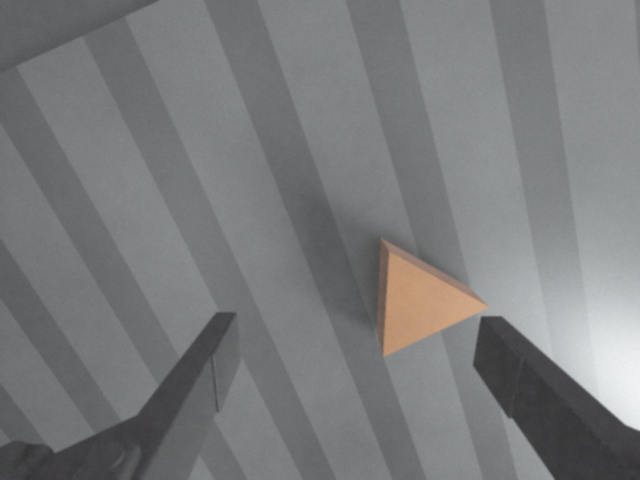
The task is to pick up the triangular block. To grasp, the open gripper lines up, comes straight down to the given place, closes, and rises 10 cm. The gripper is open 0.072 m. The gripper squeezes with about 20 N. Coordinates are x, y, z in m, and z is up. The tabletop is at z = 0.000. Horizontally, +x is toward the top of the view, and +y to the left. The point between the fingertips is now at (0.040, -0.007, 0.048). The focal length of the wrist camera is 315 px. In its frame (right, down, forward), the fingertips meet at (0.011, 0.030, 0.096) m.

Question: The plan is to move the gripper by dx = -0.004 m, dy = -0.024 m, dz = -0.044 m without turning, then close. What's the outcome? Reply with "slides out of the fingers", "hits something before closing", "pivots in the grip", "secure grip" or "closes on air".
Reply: secure grip

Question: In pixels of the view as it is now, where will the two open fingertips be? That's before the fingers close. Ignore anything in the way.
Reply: (319, 287) and (484, 289)

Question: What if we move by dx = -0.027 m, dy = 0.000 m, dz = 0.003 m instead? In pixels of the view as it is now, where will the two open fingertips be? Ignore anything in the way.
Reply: (242, 415) and (469, 420)

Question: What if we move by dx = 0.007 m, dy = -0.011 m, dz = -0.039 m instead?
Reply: (288, 269) and (461, 271)

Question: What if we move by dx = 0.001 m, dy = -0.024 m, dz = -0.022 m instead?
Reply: (320, 301) and (516, 303)

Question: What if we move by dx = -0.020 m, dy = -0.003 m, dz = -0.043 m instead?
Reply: (274, 320) and (433, 323)
